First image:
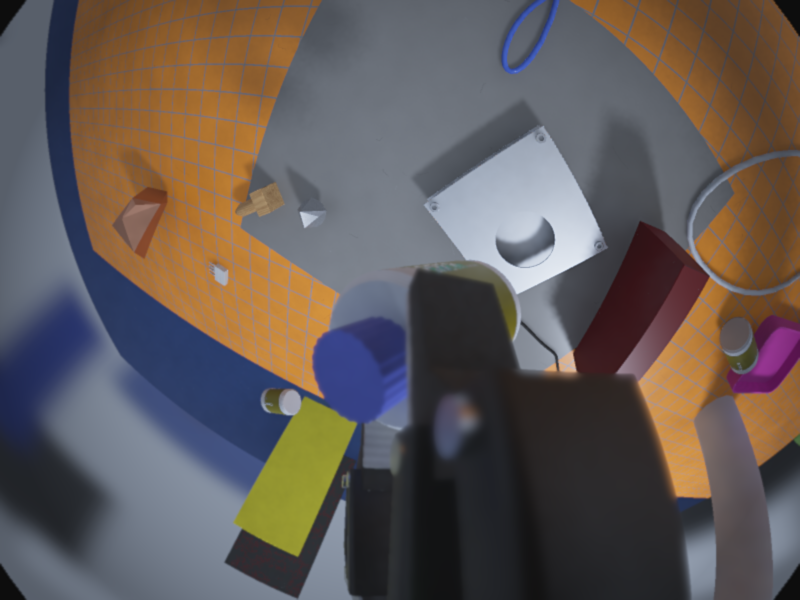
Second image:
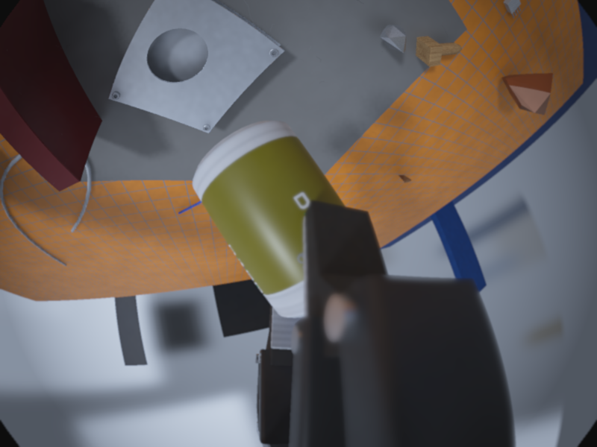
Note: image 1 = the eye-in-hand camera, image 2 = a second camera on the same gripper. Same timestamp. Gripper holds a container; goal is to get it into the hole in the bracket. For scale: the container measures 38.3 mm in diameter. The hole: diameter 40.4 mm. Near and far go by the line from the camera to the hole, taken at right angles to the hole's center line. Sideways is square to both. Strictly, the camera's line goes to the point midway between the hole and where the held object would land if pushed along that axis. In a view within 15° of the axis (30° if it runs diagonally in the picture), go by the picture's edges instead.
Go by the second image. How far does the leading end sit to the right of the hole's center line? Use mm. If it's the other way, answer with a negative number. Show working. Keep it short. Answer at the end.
Leading end at (239, 154), hole at (176, 57)
Gap along the axis ≈ 94.7 mm
Pushed straight in, it lands at (226, 52)
Its miss has a component of 48.8 px to the right
Scale that way ≈ 1.54 px/mm
Offset = 48.8 / 1.54 = 31.7 mm
Answer: 31.7
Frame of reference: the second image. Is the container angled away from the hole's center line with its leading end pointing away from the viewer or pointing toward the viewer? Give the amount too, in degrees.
13° toward
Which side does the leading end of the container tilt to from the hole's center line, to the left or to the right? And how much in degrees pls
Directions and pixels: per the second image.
26° left
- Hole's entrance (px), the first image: (525, 240)
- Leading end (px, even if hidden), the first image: (470, 311)
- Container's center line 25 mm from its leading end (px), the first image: (441, 328)
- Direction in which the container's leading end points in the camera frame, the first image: [0.56, -0.16, 0.81]
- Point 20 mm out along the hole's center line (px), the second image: (172, 69)
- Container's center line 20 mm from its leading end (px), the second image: (271, 202)
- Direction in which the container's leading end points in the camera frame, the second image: [-0.56, -0.83, -0.04]
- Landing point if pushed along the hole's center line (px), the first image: (480, 222)
